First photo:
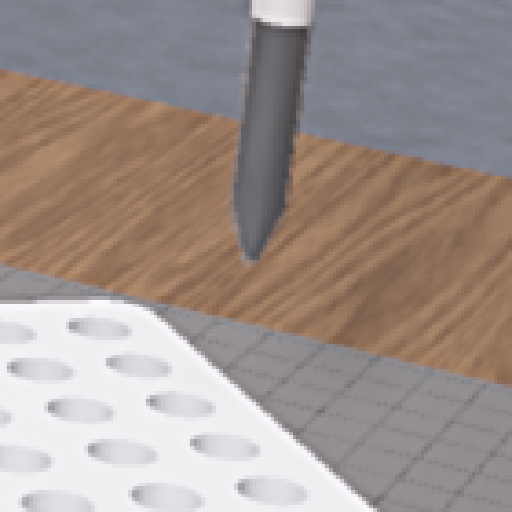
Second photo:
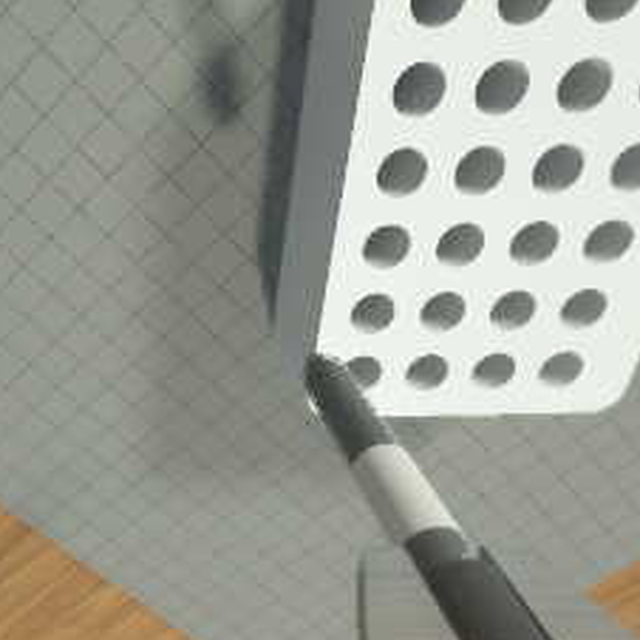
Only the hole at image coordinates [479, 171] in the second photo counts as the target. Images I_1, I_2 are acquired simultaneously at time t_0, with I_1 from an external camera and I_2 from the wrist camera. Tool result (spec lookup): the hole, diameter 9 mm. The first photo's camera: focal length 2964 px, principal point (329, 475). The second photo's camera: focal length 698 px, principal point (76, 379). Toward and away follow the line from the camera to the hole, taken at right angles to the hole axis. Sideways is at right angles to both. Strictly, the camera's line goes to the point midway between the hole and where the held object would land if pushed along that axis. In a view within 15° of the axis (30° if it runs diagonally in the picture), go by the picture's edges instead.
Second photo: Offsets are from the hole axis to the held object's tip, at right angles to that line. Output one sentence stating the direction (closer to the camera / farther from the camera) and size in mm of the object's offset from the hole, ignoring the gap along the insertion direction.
The object is 4 mm closer to the camera.
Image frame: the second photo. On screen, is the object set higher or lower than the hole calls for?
lower
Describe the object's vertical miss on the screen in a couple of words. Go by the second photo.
Too far down
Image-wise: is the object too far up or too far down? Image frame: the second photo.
Too far down
